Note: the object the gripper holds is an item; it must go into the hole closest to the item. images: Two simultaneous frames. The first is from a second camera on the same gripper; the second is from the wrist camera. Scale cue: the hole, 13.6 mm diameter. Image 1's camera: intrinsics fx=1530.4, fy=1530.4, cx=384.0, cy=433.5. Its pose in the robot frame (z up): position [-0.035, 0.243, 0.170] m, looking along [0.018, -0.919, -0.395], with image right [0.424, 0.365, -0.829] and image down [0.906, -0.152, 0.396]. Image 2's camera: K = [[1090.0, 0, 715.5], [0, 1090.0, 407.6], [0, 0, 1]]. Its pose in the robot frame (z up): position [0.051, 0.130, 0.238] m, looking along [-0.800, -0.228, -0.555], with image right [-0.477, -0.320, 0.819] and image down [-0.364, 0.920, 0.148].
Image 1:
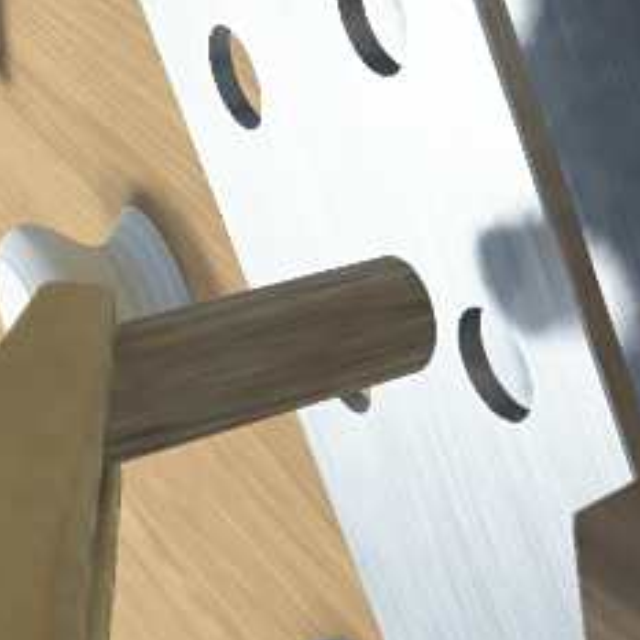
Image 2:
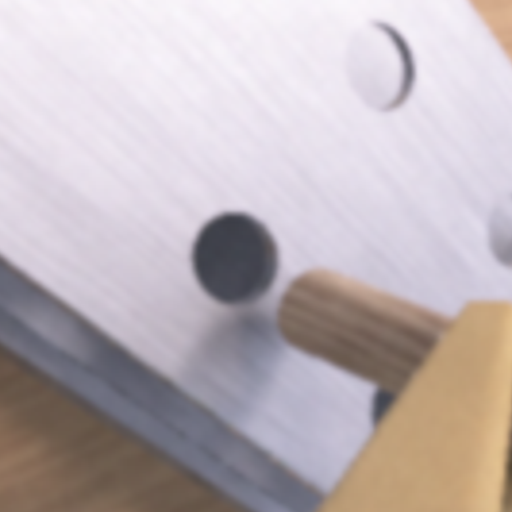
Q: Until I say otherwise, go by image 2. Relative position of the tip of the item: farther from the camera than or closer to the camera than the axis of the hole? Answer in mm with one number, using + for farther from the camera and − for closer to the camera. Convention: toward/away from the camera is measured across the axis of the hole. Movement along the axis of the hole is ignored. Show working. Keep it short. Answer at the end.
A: Image 2: tip at (315, 310), hole at (236, 258)
Image 1: tip at (400, 314), hole at (494, 365)
Let g be the gap along the axis, d the offset away from image 2's camera, and s the offset downward in image 2
s ≈ 5.7 mm
In image 2 it looks 11.0 mm out along the axis: 0.53 g + 0.85 d - 0.03 s = 11.0
In image 1 it looks 6.6 mm out along the axis: 0.88 g + 0.15 d - 0.44 s = 6.6
Solving: g = 9.1 mm, d = 7.5 mm
Final answer: 7.5

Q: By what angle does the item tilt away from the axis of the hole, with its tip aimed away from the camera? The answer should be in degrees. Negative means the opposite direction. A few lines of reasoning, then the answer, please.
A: Tip at (315, 310)
20 mm back along its center line: (408, 349)
If it were straight, that would be at (406, 324)
The difference has a component of 7.0 px farther from the camera
At about 5.88 px/mm, that's 7.0 / 5.88 = 1.2 mm
Its tail end leans asin(1.2 / 20) = 3° that way, so its tip points closer to the camera
Final answer: -3

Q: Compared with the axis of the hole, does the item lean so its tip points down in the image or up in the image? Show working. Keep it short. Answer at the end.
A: Tip at (315, 310)
20 mm back along its center line: (408, 349)
If it were straight, that would be at (406, 324)
The difference has a component of 25.0 px down in the image
At about 7.38 px/mm, that's 25.0 / 7.38 = 3.4 mm
Its tail end leans asin(3.4 / 20) = 10° that way, so its tip points up in the image
Final answer: up
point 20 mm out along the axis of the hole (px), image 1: (338, 438)
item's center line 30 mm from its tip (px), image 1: (141, 386)
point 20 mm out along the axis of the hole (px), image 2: (322, 269)
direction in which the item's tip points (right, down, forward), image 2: [-0.81, -0.31, 0.49]
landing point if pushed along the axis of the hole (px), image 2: (278, 304)
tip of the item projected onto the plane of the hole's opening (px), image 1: (470, 283)

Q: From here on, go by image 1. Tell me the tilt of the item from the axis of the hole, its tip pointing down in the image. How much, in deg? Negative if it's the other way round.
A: 7

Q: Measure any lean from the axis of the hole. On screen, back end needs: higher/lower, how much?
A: Lower, 7°

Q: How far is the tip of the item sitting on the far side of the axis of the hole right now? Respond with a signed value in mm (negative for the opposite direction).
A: -2.7

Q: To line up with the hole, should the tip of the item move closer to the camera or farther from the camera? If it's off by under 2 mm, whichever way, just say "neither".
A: farther
